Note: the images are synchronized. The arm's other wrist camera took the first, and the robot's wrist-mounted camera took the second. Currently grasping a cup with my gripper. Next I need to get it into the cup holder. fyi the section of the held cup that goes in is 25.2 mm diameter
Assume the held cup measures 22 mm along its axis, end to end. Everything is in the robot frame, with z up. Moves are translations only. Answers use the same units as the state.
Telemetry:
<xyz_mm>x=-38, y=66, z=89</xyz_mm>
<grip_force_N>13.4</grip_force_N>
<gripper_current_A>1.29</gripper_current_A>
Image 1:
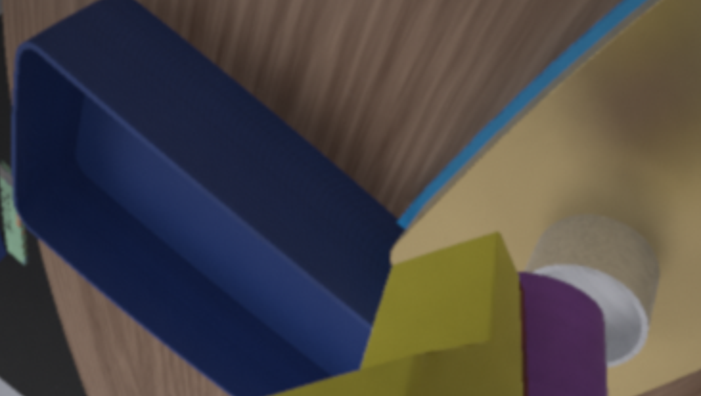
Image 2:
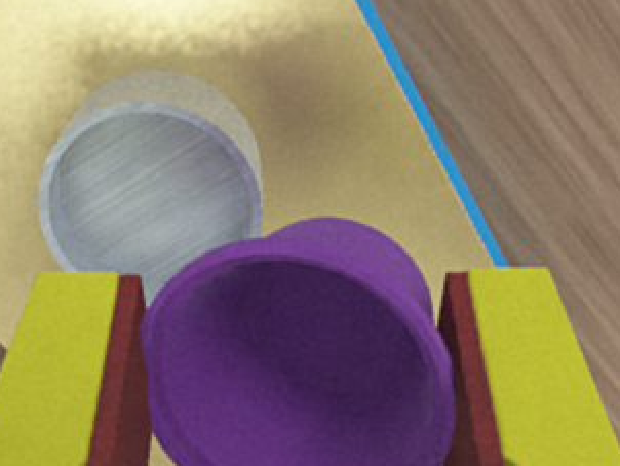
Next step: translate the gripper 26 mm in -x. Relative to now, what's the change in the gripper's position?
x=-26, y=0, z=0
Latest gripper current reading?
1.29 A
